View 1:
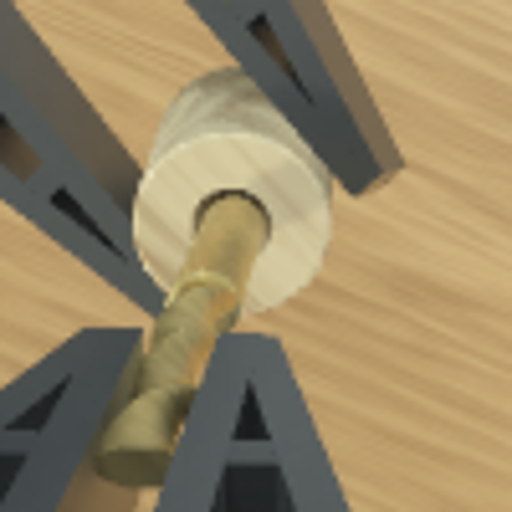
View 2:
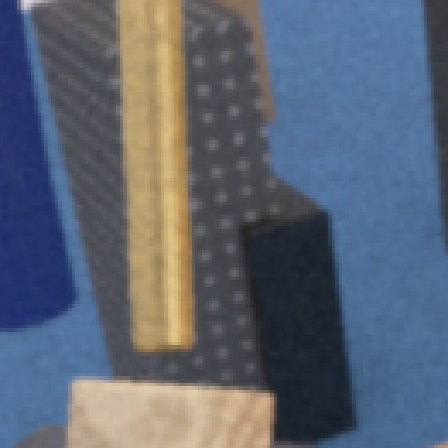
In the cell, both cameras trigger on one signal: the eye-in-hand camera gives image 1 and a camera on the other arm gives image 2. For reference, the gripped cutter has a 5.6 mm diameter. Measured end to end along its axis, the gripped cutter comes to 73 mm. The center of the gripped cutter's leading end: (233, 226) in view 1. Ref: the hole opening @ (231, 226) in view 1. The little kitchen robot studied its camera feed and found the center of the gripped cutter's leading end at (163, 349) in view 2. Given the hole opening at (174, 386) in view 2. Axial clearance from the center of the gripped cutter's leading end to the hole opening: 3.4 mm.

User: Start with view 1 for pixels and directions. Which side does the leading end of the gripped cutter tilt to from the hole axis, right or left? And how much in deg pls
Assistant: right, 2 degrees

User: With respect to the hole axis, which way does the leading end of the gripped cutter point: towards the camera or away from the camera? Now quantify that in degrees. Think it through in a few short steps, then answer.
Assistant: If it were straight, the gripped cutter would be seen about 20° from end-on
It's seen about 11° from end-on
Its rear end leans 20 - 11 = 9° towards the camera, so its leading end points away from the camera
Final answer: away, 9 degrees

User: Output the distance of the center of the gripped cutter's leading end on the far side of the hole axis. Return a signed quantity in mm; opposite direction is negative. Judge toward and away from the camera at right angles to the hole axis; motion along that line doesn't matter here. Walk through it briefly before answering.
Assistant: View 1: leading end at (233, 226), hole at (231, 226)
View 2: leading end at (163, 349), hole at (174, 386)
Let g be the gap along the axis, d the offset away from view 1's camera, and s the offset to the right in view 1
s ≈ 0.2 mm
In view 1 it looks -0.1 mm out along the axis: 0.35 g + 0.94 d = -0.1
In view 2 it looks 3.4 mm out along the axis: 1.0 g + 0.01 d + 0.02 s = 3.4
Solving: g = 3.4 mm, d = -1.4 mm
Final answer: -1.4

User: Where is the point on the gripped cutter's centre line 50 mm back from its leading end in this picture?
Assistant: (181, 364)

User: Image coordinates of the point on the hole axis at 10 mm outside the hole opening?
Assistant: (224, 265)

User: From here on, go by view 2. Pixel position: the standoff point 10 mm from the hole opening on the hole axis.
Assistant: (182, 279)

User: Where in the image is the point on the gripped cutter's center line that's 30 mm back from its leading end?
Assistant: (150, 15)

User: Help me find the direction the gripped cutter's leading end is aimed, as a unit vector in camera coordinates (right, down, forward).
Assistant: [0.02, 0.99, 0.12]

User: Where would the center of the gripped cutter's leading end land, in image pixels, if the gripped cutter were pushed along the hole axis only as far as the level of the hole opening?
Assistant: (160, 385)

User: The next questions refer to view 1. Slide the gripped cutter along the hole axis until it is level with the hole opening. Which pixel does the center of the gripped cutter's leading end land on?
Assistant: (235, 214)
